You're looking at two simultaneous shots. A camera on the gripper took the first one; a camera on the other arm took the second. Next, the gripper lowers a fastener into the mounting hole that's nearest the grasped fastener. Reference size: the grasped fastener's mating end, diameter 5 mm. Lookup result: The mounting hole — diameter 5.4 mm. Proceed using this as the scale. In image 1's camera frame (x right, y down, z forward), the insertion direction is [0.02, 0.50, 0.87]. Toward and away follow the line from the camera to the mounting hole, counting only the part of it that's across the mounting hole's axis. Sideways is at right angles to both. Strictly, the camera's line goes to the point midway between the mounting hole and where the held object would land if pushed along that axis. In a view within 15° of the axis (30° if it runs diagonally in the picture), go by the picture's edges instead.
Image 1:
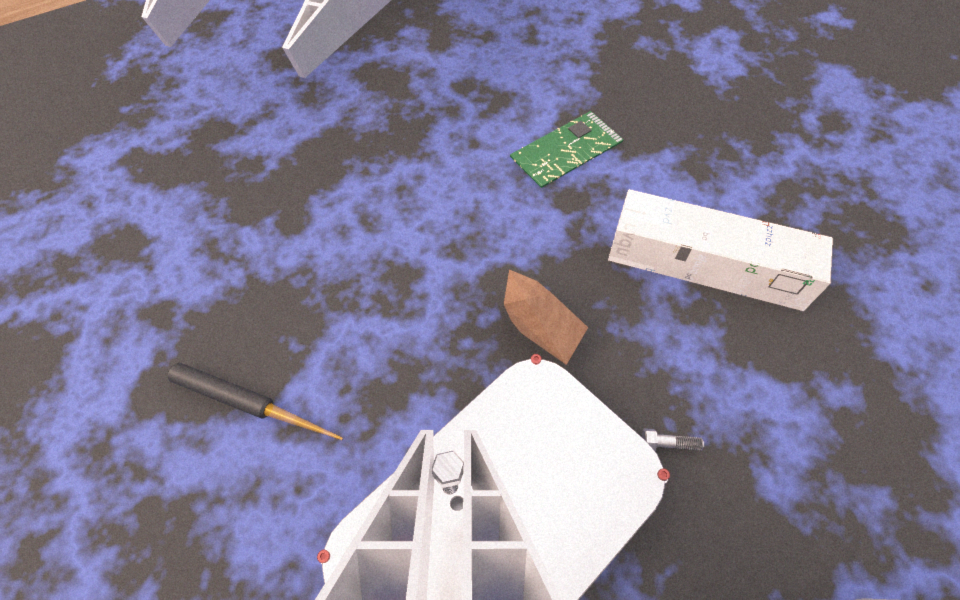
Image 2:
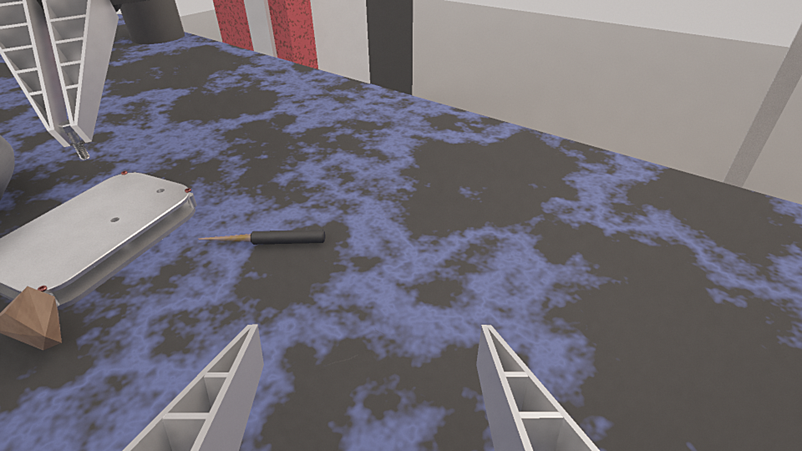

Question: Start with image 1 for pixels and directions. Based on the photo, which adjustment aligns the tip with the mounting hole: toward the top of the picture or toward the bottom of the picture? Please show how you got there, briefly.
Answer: Tip at x=449, y=486, mounting hole at x=457, y=503
Gap along the axis ≈ 43.7 mm
Pushed straight in, it lands at x=458, y=513
Its miss has a component of 9.8 px toward the bottom of the picture
Scale that way ≈ 2.97 px/mm
Offset = 9.8 / 2.97 = 3.3 mm
So: up
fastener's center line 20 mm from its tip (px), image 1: x=448, y=469
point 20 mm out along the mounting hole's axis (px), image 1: x=453, y=491
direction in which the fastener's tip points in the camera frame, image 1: [-0.02, 0.50, 0.86]
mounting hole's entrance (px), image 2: x=115, y=219
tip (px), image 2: x=85, y=157
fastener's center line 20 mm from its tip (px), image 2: x=68, y=126
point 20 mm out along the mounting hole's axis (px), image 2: x=102, y=193
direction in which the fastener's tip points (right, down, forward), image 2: [0.06, 0.78, 0.62]
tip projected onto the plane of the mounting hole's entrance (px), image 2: x=114, y=217
